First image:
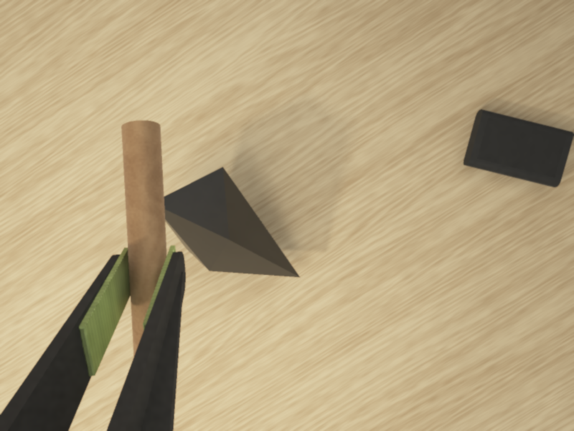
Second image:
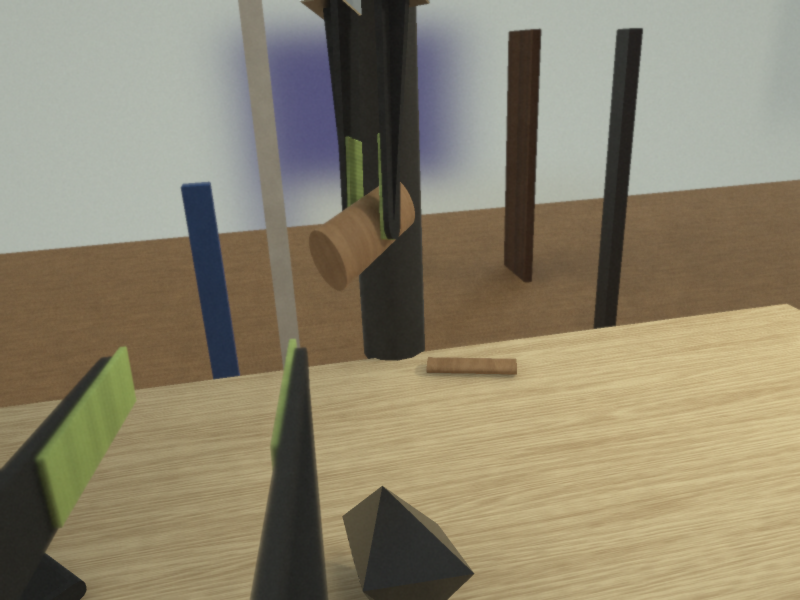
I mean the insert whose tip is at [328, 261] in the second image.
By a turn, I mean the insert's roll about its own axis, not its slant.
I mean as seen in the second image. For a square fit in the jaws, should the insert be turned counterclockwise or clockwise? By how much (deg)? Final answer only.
clockwise, 17 deg
